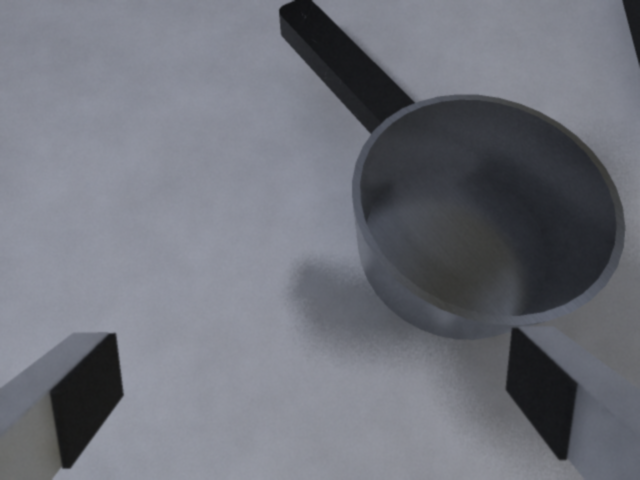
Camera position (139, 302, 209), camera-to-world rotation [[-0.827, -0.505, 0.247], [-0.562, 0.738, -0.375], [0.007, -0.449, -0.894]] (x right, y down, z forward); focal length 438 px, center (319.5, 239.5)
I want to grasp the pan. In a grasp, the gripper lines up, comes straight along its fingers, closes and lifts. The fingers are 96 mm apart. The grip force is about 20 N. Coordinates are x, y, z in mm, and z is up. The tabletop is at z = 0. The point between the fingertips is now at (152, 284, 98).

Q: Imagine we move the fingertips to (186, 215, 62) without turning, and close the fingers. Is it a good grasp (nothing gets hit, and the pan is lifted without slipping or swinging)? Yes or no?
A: No

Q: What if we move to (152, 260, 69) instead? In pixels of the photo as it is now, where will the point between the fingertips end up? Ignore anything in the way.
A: (356, 319)

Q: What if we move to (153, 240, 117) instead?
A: (409, 194)

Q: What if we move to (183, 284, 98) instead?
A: (217, 293)

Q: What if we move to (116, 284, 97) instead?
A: (442, 450)

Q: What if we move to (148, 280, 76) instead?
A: (333, 373)

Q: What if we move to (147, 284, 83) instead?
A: (330, 383)

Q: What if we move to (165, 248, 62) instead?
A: (341, 277)

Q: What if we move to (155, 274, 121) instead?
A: (329, 293)
